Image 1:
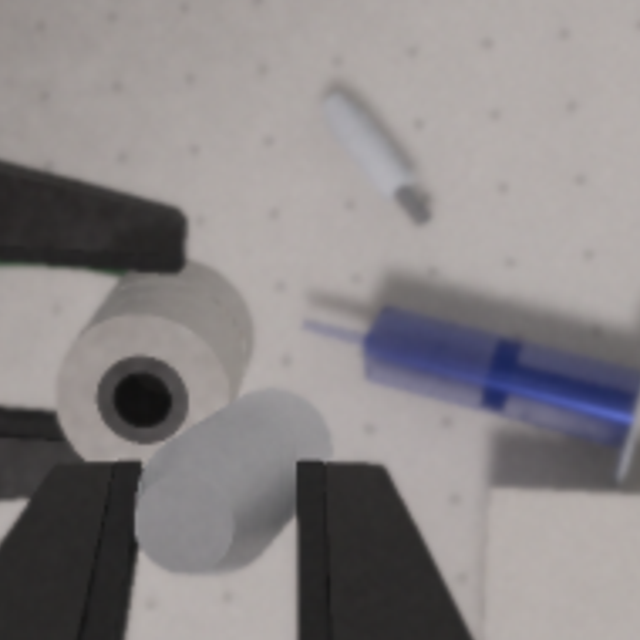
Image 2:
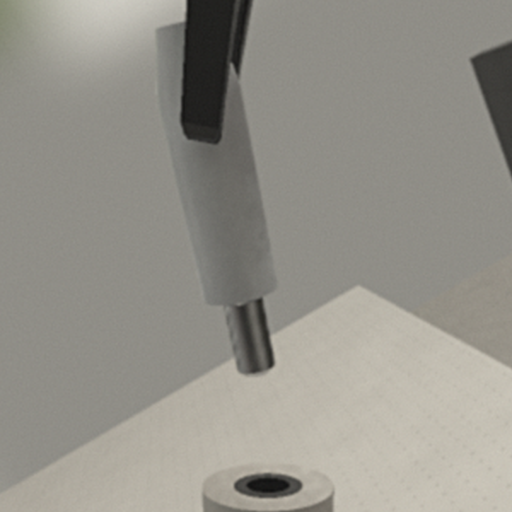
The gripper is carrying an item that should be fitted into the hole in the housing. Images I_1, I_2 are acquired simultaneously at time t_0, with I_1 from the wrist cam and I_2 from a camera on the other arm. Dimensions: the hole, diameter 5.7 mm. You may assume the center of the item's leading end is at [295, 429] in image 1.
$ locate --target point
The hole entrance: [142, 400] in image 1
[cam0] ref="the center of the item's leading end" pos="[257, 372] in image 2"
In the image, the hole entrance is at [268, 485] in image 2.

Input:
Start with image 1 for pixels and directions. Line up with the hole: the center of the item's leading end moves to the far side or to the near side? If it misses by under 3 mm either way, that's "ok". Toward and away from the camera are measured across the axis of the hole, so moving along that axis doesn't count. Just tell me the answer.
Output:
far side
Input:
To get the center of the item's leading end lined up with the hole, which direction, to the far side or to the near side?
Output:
far side
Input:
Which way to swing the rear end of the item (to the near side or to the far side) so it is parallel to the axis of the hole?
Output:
far side
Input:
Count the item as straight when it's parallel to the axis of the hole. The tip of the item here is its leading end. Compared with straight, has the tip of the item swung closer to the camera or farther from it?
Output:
farther
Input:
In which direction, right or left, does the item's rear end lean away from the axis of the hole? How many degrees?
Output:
left, 9°
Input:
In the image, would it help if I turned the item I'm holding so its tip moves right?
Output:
No
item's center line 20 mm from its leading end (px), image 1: [250, 467]
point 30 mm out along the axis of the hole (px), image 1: [79, 523]
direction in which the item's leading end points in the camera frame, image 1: [0.19, -0.15, 0.97]
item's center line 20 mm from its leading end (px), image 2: [225, 221]
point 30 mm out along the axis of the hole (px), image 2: [267, 235]
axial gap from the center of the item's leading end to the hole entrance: 10.9 mm
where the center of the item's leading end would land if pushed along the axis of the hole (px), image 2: [258, 447]
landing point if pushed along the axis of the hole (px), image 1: [304, 390]
